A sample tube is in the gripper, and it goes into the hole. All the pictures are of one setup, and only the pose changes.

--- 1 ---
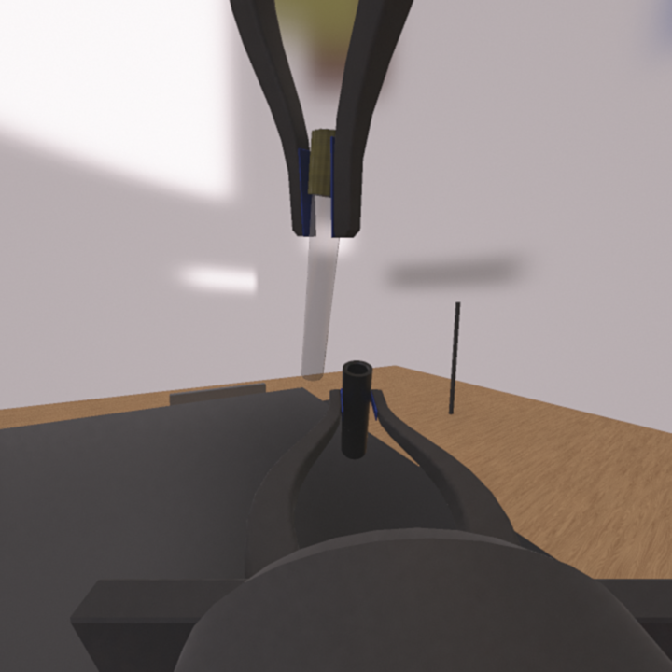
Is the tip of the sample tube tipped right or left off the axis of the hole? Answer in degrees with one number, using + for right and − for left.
-7
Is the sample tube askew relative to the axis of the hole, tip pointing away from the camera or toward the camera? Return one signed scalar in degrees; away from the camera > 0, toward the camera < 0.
+3
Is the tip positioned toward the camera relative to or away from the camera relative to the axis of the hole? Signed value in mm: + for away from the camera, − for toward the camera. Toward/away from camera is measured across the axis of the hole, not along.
-18.8
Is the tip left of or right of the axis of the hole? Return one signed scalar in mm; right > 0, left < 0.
-21.6
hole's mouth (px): (357, 367)

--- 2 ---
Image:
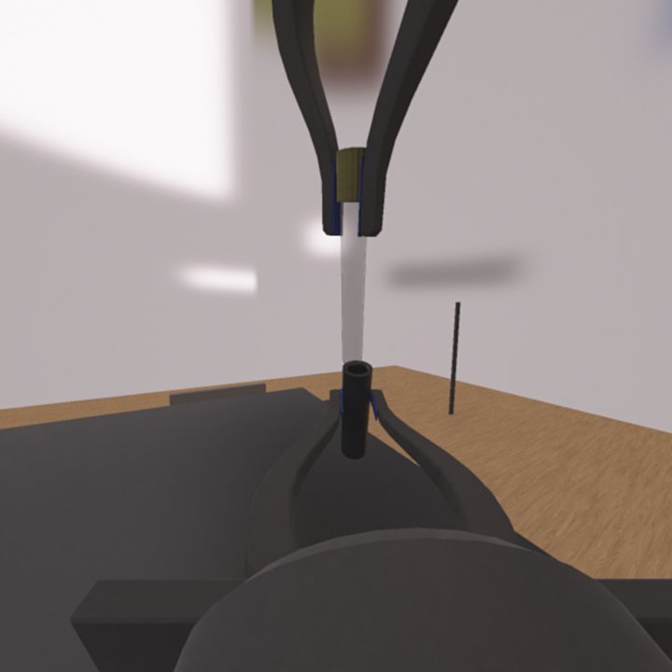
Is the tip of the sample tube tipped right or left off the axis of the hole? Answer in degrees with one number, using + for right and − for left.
+1
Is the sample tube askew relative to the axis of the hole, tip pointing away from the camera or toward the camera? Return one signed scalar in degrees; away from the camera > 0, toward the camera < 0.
+2
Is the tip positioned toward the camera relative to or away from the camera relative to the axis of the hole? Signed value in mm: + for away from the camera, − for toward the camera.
-5.9
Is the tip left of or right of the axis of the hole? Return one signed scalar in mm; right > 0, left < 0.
-2.9
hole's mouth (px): (357, 367)

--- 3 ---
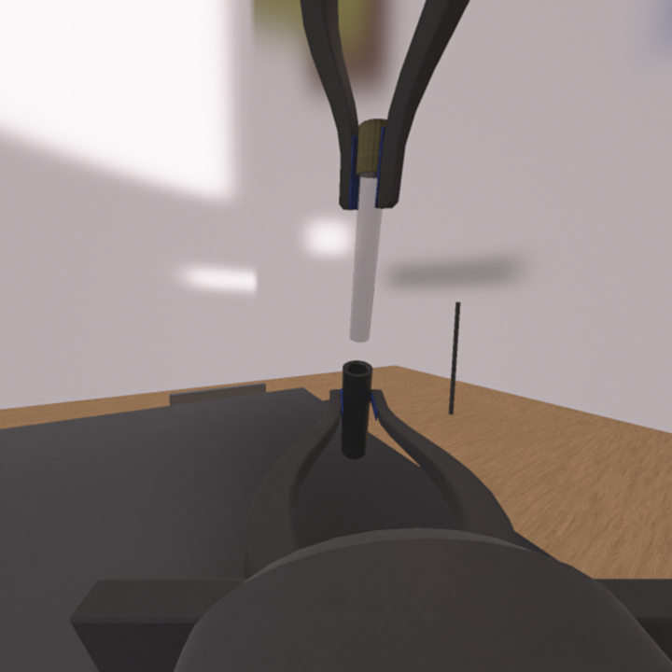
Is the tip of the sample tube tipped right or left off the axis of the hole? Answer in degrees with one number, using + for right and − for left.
-2
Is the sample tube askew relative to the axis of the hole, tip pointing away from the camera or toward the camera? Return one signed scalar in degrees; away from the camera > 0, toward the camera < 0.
-1
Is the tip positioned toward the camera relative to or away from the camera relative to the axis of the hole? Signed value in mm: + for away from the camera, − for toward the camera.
-0.2
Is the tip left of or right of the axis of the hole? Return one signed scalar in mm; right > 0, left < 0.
+0.1
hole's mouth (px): (357, 367)

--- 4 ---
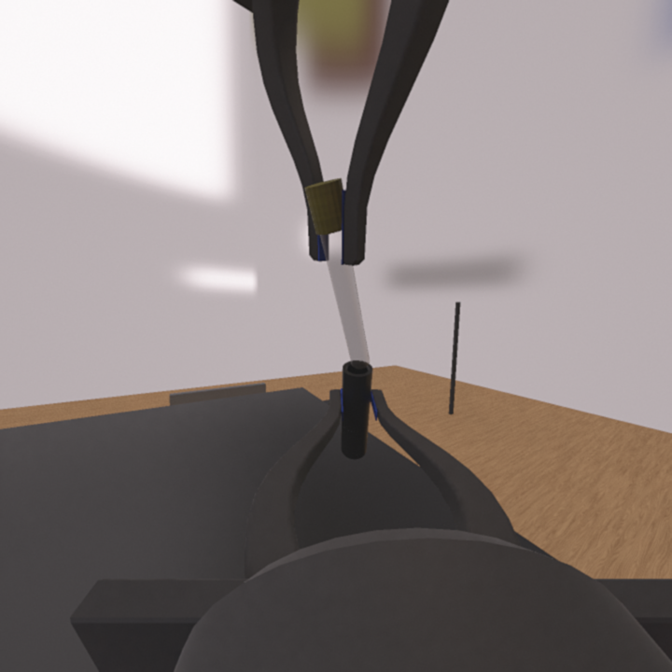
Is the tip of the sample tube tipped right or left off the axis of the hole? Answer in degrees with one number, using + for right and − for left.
+11
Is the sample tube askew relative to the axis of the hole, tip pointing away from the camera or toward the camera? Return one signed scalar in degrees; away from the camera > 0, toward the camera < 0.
+14
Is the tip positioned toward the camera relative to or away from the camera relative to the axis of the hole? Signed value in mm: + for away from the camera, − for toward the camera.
+2.2
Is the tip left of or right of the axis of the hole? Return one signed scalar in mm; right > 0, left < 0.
+1.6
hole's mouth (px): (357, 367)

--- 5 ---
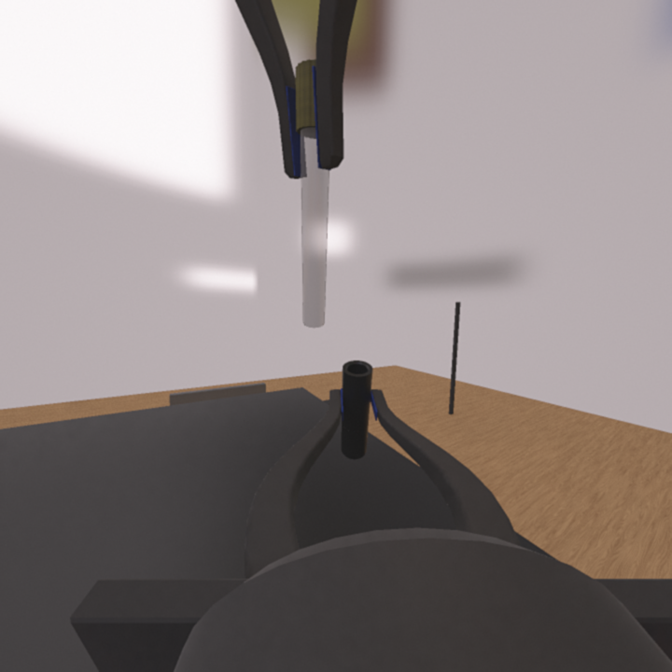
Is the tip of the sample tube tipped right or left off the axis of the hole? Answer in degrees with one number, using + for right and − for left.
-3
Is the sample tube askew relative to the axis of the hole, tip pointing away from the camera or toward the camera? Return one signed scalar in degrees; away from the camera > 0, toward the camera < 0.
+1
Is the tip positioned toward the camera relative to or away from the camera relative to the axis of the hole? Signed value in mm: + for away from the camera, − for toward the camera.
-6.3
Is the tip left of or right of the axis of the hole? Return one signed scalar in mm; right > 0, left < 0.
-21.3
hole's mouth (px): (357, 367)

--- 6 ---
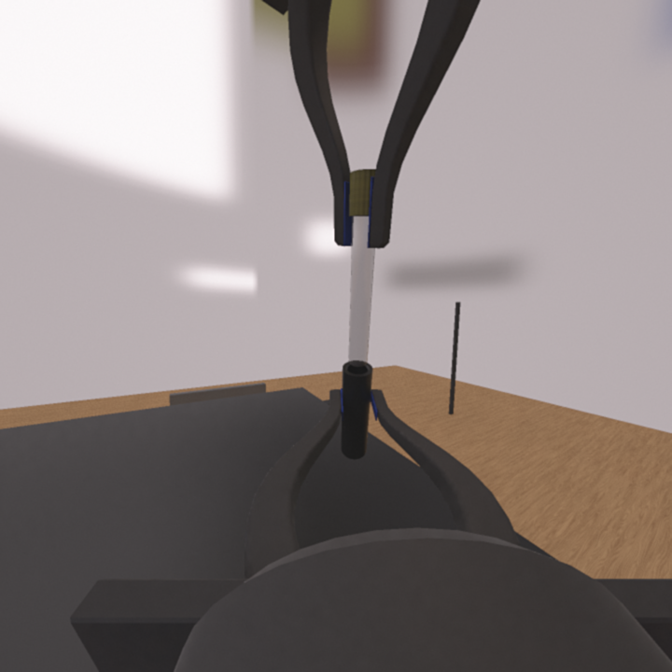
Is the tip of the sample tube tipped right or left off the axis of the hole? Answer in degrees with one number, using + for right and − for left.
0
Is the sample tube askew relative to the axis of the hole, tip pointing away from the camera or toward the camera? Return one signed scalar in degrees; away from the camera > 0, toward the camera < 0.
0
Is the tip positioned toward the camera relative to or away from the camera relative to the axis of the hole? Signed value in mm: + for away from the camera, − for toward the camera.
0.0
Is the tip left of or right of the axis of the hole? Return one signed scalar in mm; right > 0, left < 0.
0.0
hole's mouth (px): (357, 367)

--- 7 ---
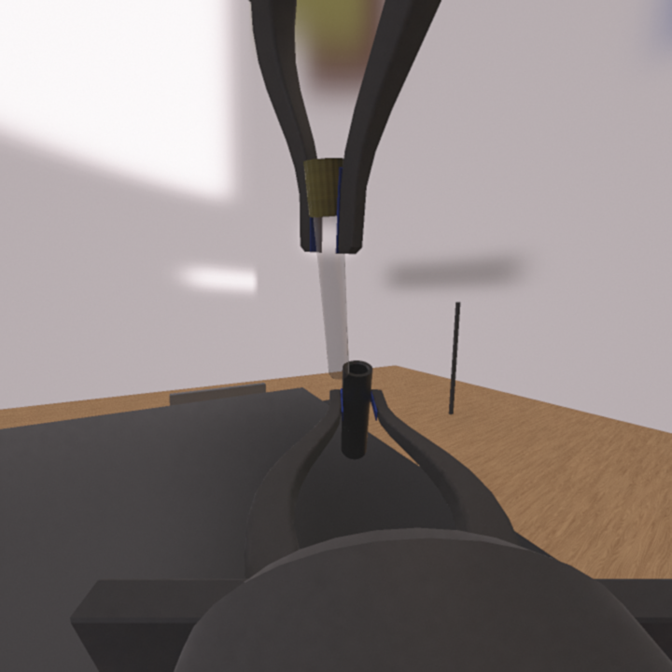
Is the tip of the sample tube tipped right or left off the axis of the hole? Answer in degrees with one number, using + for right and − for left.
+3
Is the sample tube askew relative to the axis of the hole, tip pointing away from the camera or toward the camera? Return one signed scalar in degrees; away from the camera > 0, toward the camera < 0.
+7
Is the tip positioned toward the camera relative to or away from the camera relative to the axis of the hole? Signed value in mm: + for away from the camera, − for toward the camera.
-11.0
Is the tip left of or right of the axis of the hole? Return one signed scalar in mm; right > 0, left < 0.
-9.2
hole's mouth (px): (357, 367)

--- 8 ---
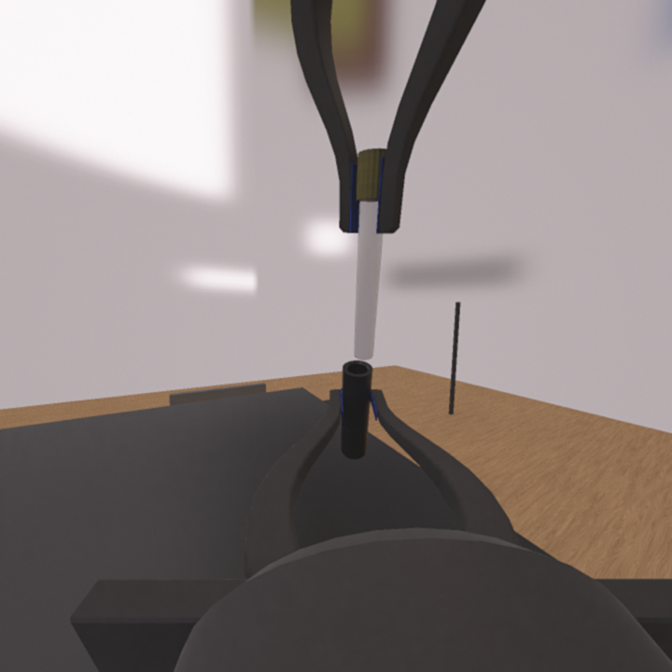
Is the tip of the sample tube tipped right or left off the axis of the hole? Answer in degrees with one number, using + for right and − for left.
0
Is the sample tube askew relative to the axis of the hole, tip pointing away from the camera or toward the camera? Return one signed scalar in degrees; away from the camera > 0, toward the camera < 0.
0
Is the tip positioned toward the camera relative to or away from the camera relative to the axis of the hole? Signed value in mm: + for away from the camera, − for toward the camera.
-2.0
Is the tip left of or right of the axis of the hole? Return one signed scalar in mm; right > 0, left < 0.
+2.6
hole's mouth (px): (357, 367)
